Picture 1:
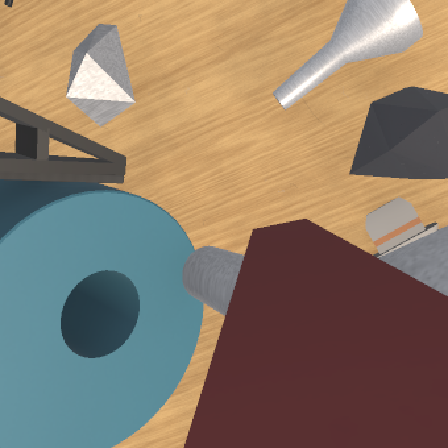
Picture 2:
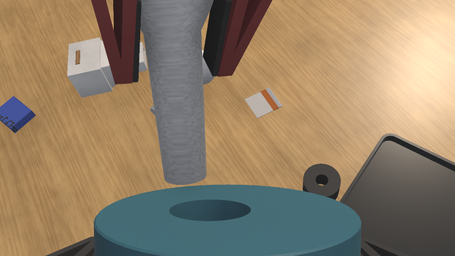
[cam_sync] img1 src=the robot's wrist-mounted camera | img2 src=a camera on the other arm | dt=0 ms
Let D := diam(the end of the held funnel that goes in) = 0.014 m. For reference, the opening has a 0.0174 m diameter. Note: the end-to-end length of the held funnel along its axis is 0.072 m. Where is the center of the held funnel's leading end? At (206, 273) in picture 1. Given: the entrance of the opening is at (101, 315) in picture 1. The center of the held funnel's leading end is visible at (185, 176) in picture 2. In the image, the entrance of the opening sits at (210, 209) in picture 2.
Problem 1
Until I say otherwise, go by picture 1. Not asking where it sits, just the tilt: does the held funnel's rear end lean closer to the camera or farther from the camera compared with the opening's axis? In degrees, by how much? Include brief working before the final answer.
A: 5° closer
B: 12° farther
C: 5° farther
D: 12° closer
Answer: Tip at (206, 273)
10 mm back along its center line: (232, 284)
If it were straight, that would be at (239, 286)
The difference has a component of 7.0 px closer to the camera
At about 3.52 px/mm, that's 7.0 / 3.52 = 2.0 mm
Its rear end leans asin(2.0 / 10) = 12° that way, so its tip points farther from the camera
So: D
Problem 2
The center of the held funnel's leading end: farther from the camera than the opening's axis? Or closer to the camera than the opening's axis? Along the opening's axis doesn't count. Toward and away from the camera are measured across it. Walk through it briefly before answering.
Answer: Picture 1: tip at (206, 273), opening at (101, 315)
Picture 2: tip at (185, 176), opening at (210, 209)
Let g be the gap along the axis, d the offset away from picture 1's camera, and s the offset downward in picture 1
s ≈ -16.3 mm
In picture 1 it looks 13.9 mm out along the axis: 0.62 g + 0.78 d + 0.09 s = 13.9
In picture 2 it looks 8.6 mm out along the axis: 0.97 g + 0.23 d - 0.12 s = 8.6
Solving: g = 2.7 mm, d = 17.6 mm
So: Farther
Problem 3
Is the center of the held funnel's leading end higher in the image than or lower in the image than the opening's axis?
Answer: Higher
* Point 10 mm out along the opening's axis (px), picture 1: (132, 332)
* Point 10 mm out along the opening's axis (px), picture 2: (210, 162)
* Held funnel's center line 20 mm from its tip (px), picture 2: (178, 102)
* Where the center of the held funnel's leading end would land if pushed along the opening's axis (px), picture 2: (185, 187)
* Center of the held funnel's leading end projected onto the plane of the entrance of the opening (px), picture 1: (197, 269)
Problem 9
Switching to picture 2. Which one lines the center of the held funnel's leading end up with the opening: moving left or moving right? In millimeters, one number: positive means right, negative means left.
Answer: 5.7
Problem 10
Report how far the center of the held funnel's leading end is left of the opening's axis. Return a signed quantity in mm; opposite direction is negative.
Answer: 5.7
